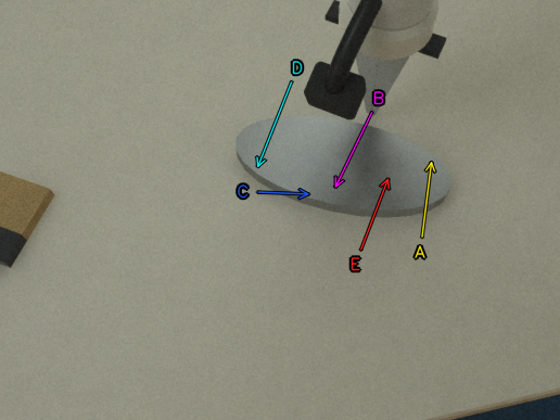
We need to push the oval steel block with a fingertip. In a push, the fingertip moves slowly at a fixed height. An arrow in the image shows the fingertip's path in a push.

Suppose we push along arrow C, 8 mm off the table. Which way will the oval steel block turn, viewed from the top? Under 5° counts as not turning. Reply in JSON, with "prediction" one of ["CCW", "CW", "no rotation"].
{"prediction": "no rotation"}
